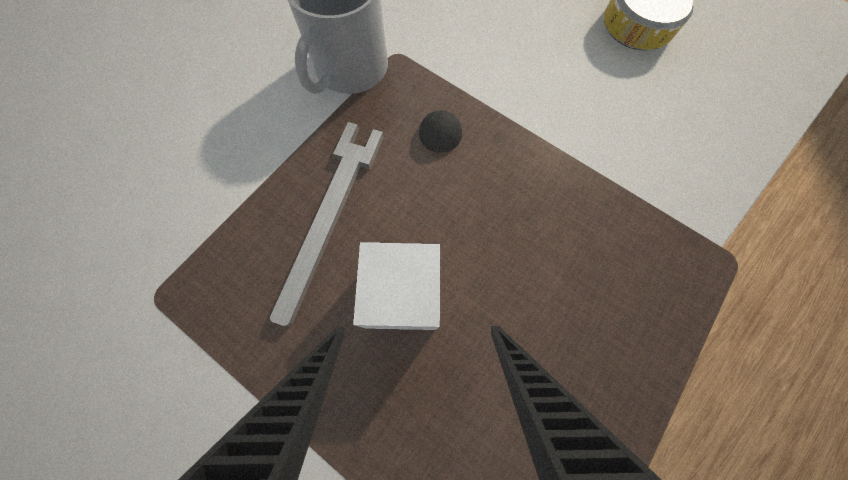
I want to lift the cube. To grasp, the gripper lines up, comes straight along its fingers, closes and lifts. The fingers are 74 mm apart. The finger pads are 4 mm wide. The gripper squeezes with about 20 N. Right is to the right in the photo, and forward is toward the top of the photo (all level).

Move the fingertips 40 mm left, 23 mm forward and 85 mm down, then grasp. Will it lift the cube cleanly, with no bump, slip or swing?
No

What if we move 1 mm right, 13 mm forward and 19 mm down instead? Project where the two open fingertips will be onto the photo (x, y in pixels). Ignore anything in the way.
(354, 307) and (483, 306)

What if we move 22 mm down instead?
(352, 332) and (483, 331)

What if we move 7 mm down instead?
(346, 331) and (487, 330)

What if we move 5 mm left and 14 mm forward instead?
(335, 302) and (478, 301)
